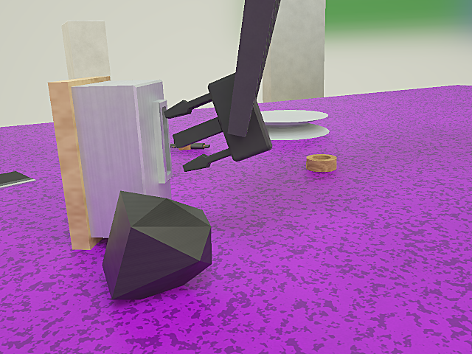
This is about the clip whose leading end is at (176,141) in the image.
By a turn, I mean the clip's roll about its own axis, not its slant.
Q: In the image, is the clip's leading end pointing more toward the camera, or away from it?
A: away
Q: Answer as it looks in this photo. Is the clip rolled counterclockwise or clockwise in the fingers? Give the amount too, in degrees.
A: clockwise, 13.6°
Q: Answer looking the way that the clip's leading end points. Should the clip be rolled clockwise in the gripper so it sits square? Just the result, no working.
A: no
